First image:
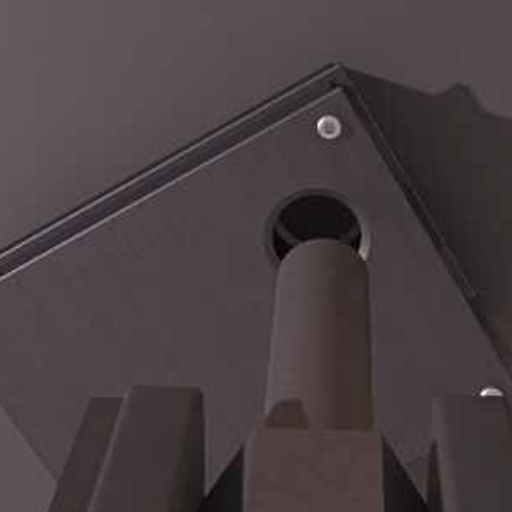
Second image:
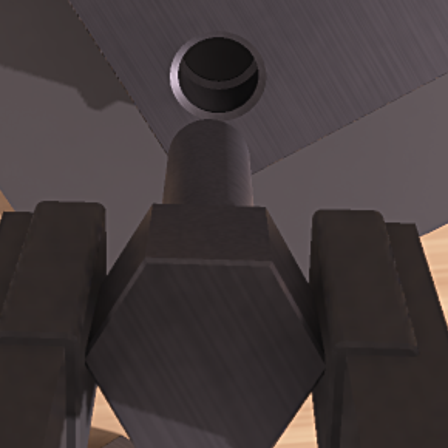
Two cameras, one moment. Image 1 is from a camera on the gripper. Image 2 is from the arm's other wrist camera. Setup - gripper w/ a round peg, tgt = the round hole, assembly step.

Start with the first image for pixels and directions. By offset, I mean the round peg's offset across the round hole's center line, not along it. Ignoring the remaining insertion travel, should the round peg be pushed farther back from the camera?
Yes.

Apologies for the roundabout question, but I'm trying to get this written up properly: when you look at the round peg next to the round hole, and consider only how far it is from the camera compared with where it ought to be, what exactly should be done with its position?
Move it farther from the camera

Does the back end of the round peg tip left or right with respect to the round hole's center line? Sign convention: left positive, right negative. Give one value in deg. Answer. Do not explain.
0

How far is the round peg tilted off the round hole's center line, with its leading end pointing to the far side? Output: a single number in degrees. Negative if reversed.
-7

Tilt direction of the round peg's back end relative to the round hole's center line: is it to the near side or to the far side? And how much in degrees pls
far side, 7°
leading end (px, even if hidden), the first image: [323, 273]
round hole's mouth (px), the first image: [316, 238]
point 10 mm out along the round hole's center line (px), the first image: [315, 258]
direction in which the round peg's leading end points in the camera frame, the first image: [0.02, -0.41, 0.91]
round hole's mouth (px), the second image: [218, 76]
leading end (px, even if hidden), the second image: [208, 155]
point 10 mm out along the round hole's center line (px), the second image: [217, 94]
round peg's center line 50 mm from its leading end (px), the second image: [207, 258]
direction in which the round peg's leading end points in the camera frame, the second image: [0.01, -0.19, 0.98]
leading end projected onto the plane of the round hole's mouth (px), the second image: [210, 98]
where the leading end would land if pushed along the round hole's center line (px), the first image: [325, 215]

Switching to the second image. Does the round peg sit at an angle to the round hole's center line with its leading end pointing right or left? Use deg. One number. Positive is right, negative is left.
0
